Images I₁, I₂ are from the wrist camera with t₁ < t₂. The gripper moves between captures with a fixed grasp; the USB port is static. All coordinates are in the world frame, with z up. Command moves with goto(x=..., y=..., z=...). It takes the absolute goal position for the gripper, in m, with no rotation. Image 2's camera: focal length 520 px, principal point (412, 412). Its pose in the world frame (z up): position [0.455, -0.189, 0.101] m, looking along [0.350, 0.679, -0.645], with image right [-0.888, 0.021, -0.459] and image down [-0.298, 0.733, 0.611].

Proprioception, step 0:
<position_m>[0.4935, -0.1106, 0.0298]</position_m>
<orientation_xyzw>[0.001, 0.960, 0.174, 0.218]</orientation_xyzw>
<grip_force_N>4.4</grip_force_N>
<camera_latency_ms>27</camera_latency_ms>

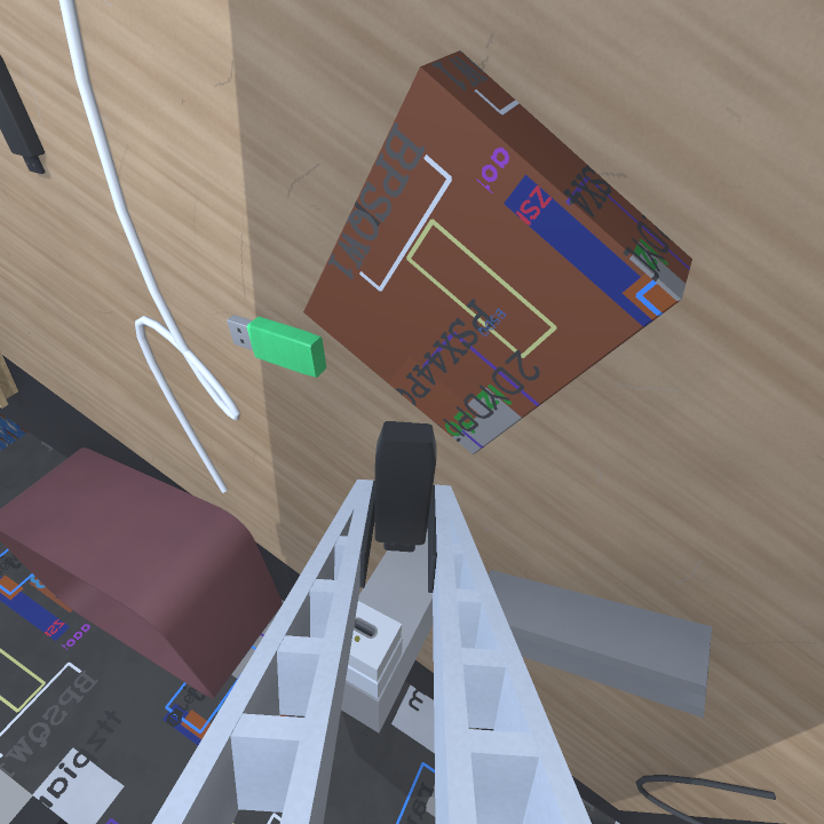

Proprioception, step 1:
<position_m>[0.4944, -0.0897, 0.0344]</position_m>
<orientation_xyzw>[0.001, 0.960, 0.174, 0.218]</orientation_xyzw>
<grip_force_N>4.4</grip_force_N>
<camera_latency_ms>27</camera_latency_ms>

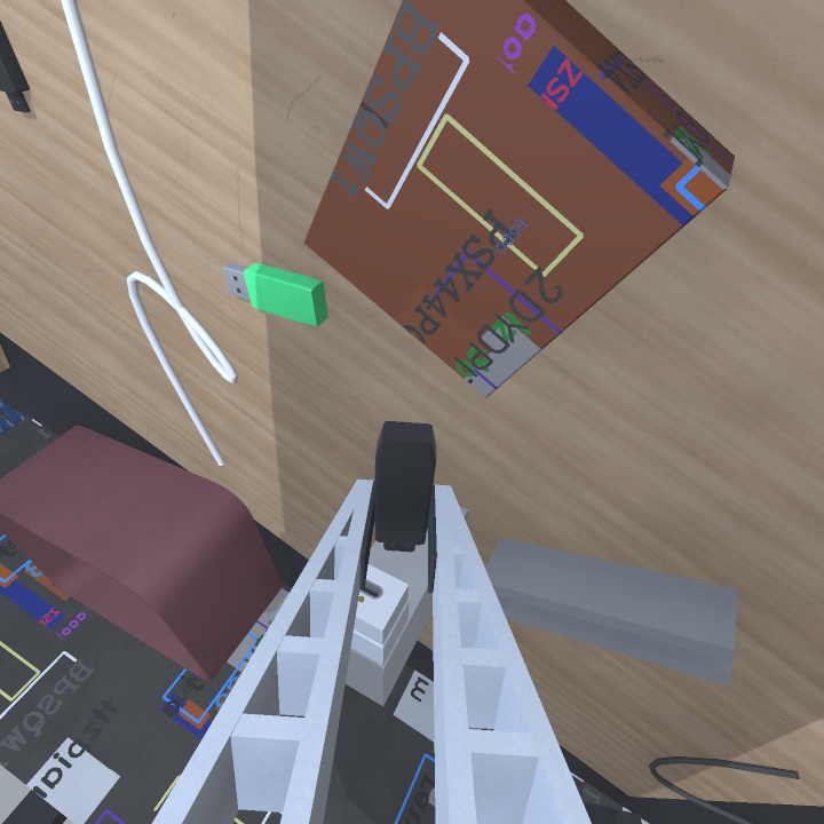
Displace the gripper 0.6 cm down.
goto(x=0.4944, y=-0.0897, z=0.0284)
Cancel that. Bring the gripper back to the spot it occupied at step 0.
goto(x=0.4935, y=-0.1106, z=0.0298)
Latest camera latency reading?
27 ms
